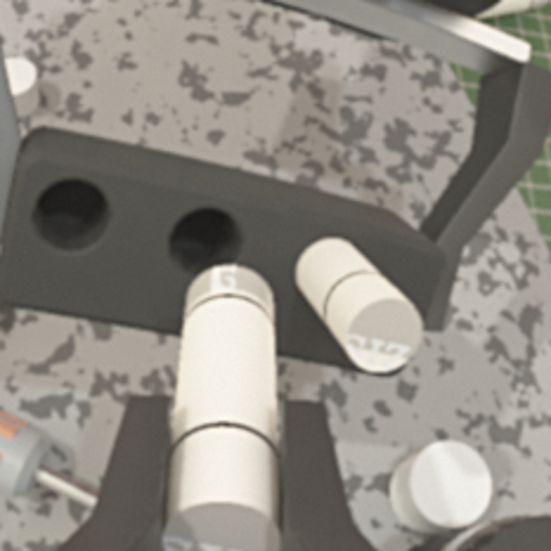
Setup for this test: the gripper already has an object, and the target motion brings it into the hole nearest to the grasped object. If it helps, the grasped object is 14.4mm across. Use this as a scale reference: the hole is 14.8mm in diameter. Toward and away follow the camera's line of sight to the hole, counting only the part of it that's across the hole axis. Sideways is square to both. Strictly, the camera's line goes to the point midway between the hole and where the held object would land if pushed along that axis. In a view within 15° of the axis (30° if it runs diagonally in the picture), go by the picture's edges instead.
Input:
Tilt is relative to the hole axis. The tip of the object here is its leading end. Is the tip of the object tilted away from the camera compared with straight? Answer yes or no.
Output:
no
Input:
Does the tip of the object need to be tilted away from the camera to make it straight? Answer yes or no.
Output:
yes
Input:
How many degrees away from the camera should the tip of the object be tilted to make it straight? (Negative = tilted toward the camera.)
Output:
5°
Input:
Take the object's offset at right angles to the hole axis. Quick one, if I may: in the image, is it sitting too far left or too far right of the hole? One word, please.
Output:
left
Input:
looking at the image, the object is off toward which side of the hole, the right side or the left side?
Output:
the left side
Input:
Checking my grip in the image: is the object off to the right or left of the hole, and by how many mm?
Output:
Left, 1.4 mm
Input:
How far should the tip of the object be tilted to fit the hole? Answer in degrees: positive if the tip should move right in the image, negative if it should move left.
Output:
-16°
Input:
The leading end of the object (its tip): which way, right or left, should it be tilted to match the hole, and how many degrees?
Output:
Left, 16°
